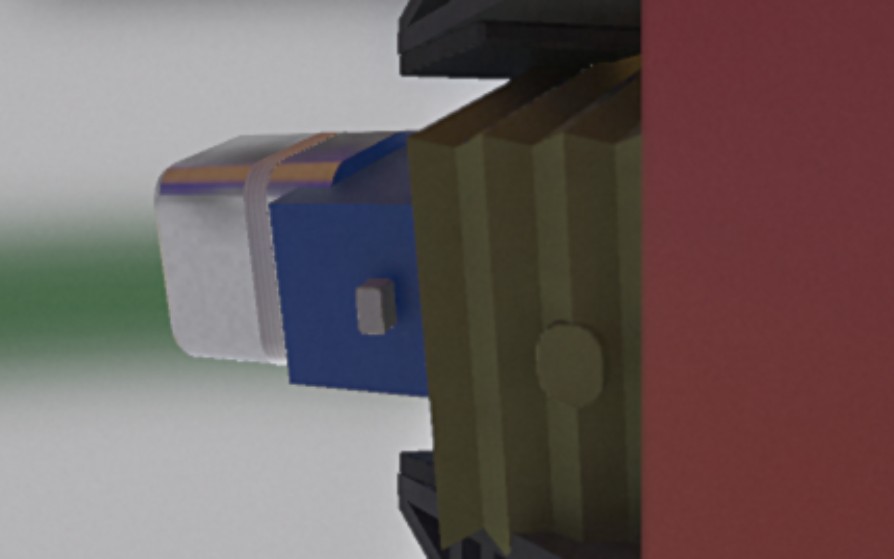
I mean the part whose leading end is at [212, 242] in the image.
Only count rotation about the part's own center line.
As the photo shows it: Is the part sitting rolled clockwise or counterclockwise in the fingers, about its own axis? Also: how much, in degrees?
17° counterclockwise
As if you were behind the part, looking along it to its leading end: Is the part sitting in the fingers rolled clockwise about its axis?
No
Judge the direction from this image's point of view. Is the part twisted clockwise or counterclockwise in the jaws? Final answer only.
Counterclockwise
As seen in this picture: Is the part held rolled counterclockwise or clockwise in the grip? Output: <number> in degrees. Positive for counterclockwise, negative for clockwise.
17
